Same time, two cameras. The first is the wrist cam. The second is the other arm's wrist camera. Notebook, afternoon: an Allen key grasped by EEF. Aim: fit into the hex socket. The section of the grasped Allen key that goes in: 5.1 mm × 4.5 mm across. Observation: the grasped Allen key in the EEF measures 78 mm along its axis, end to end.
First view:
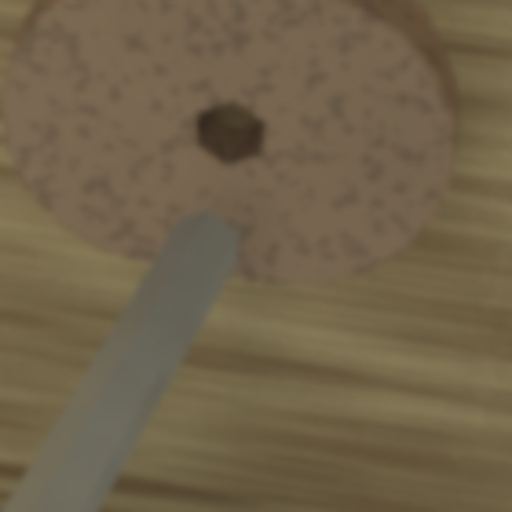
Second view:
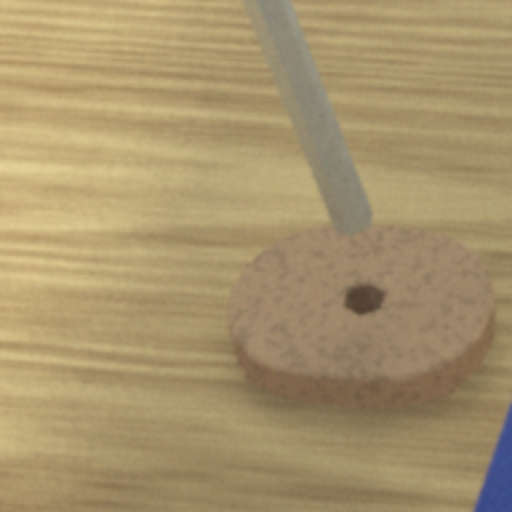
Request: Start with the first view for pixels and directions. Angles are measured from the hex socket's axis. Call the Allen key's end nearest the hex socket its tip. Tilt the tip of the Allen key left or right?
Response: Left
